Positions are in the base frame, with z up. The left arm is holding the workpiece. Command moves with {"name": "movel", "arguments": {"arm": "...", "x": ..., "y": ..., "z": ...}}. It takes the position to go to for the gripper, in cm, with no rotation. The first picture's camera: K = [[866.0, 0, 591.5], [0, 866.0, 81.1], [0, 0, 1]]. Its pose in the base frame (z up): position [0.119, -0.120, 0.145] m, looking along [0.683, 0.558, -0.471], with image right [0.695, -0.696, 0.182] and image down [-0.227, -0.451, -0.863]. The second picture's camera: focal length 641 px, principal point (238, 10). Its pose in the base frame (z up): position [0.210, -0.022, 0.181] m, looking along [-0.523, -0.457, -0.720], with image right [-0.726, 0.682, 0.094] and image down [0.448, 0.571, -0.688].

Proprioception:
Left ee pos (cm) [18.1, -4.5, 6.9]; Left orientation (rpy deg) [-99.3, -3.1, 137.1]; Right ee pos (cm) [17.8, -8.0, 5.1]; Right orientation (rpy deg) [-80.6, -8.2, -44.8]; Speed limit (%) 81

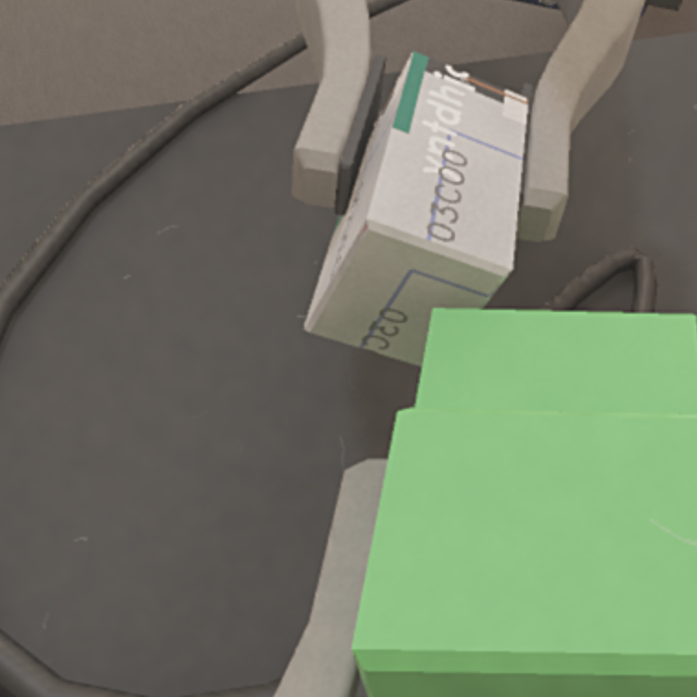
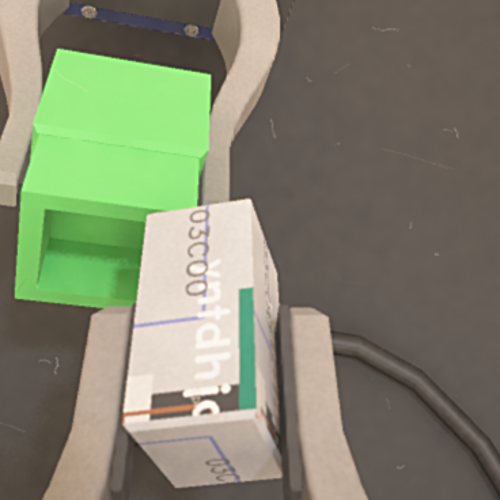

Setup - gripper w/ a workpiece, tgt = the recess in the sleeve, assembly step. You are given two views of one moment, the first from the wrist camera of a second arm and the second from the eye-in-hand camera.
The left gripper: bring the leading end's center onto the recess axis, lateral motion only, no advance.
{"name": "movel", "arguments": {"arm": "left", "x": 19.9, "y": -5.9, "z": 5.7}}

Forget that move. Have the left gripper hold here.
{"name": "movel", "arguments": {"arm": "left", "x": 18.1, "y": -4.5, "z": 6.9}}
